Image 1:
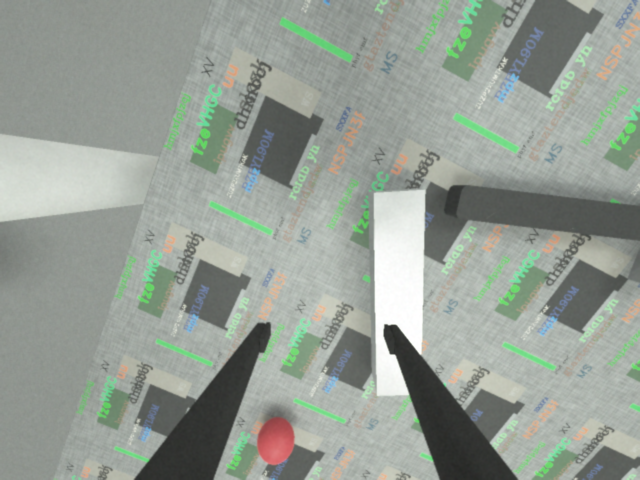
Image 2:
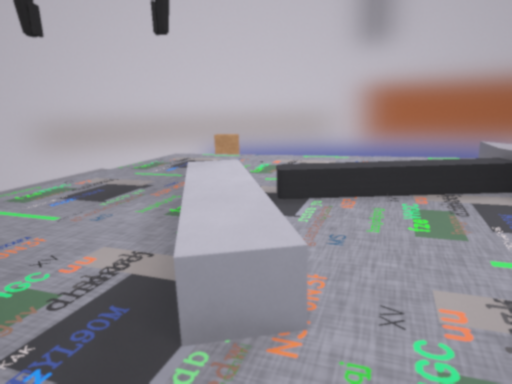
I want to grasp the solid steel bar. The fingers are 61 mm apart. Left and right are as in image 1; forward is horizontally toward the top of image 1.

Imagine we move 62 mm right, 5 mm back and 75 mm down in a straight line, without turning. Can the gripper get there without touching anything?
Yes
